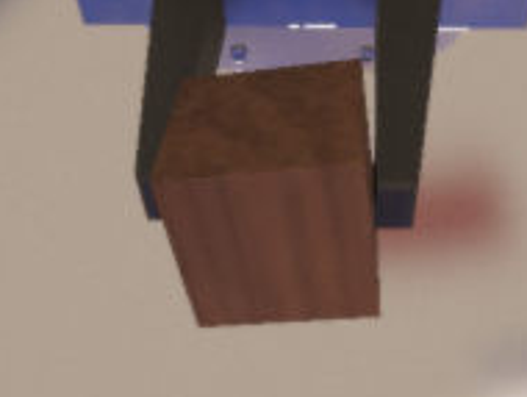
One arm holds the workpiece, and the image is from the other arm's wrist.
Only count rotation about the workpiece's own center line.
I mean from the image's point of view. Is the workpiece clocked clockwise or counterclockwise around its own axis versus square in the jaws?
Counterclockwise

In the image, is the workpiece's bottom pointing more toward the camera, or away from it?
Toward
